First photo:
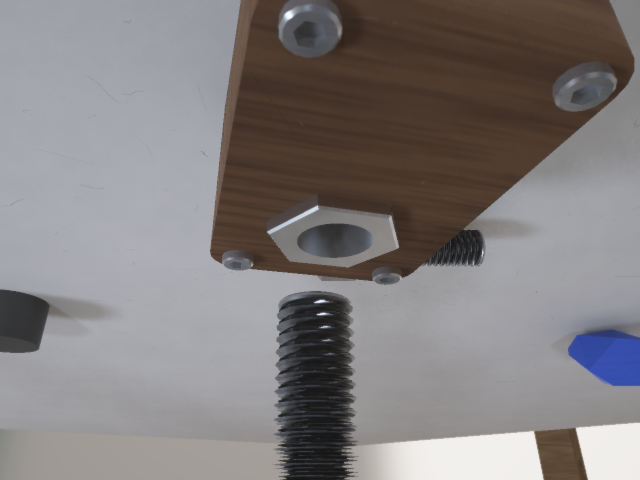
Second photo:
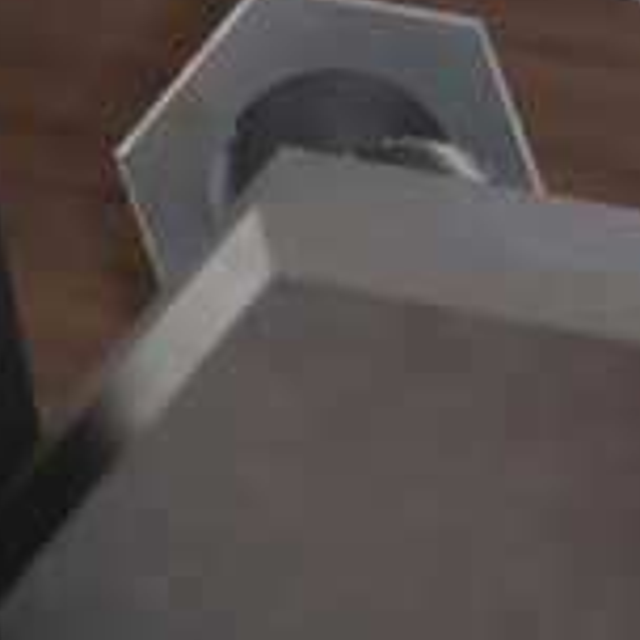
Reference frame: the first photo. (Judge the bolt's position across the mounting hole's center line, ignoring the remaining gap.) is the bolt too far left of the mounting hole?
yes
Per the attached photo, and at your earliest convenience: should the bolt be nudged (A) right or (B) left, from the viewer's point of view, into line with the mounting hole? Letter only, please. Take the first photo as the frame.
A
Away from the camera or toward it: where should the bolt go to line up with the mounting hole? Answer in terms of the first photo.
Away from it
